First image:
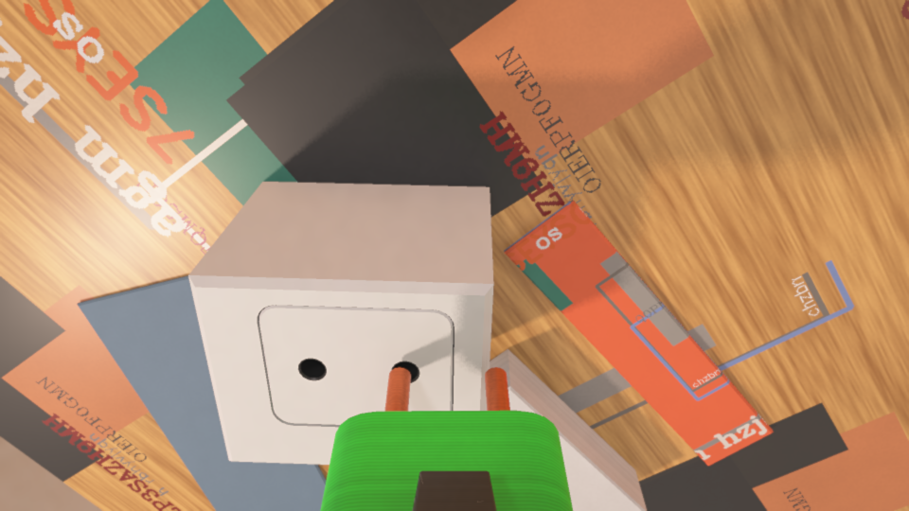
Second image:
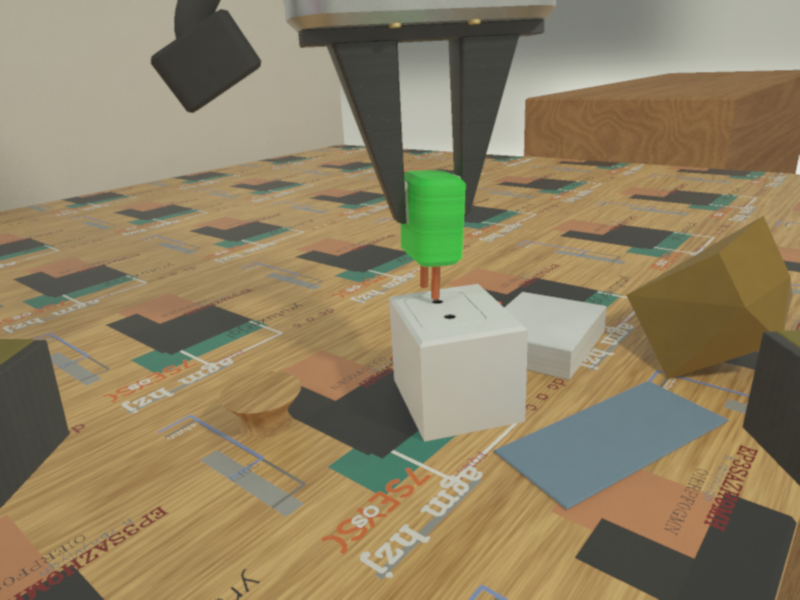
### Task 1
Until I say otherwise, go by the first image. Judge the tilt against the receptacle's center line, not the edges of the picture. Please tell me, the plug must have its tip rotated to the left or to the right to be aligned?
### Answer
To the right.

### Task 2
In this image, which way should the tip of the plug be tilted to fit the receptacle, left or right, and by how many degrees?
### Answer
Right, 3 degrees

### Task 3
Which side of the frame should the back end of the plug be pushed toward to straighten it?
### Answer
Left

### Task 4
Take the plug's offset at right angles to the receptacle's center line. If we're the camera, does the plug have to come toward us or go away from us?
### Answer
away from us

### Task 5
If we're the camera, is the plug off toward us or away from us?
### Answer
toward us

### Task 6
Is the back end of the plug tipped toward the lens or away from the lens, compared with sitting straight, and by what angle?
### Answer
Away from the lens, 4°

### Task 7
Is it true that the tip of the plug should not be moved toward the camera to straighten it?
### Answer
Yes

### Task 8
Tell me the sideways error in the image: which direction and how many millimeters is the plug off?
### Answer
Right, 18 mm
